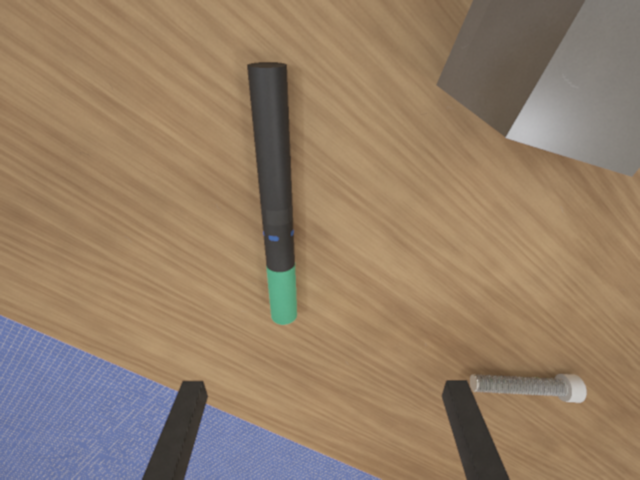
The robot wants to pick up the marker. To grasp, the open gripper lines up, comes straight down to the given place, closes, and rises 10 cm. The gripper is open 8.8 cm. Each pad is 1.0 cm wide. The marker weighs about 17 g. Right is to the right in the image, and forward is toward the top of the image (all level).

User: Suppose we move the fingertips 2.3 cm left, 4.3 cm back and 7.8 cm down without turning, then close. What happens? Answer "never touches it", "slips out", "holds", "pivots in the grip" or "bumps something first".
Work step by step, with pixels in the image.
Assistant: Open fingertips: (215, 316) and (358, 316)
Their height above the table: 0.8 cm
Way in: clear.
The fingers overlap it by 0.8 cm from their tips.
Width at the pads: 1.5 cm
Once gripped, the pads press on it about 5° from head-on.
Weight: about 17 g
Center of mass: (277, 217), 6.8 cm horizontally from the middle of where it's gripped
The pads can hold that.
Answer: holds

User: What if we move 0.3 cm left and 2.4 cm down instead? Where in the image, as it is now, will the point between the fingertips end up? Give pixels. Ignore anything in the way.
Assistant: (317, 337)

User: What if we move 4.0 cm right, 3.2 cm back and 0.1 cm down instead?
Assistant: (418, 432)

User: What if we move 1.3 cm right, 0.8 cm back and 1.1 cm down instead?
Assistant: (356, 376)

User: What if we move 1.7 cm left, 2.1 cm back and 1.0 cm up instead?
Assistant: (279, 445)

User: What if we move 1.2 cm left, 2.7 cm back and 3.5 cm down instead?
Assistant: (299, 358)

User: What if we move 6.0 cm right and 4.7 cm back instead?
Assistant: (459, 453)

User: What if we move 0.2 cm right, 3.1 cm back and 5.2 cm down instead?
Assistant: (326, 336)
